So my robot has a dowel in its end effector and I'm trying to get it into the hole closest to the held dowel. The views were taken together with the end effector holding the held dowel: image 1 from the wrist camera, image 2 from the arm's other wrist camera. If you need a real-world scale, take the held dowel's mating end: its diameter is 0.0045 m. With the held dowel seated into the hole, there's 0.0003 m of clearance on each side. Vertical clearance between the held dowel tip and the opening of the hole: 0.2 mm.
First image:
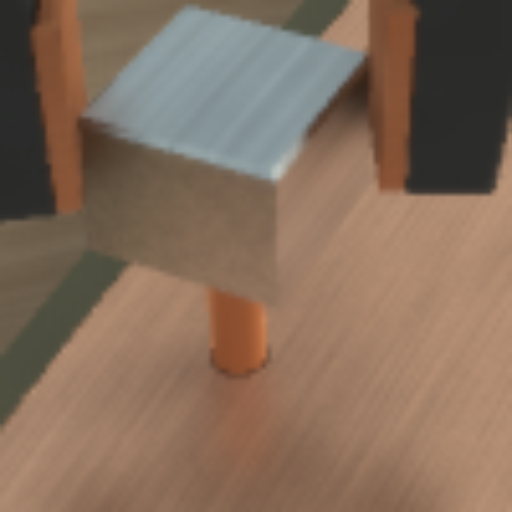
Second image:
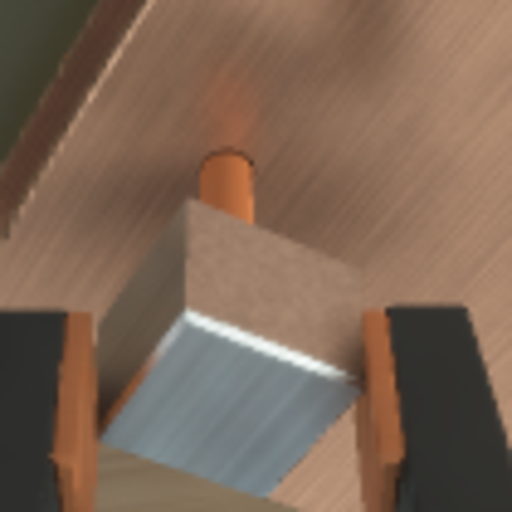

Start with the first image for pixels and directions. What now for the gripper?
It's lined up and straight, so push it straight in.
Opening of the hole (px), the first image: (239,354)
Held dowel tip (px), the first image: (238,353)
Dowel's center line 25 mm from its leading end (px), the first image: (228,120)
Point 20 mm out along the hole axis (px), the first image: (231,173)
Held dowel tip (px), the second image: (226,173)
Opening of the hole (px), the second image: (226,171)
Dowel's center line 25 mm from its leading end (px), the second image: (227,381)
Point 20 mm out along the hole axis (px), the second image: (228,331)
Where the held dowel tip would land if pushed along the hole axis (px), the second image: (226,172)
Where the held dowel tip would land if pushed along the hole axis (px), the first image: (238,354)
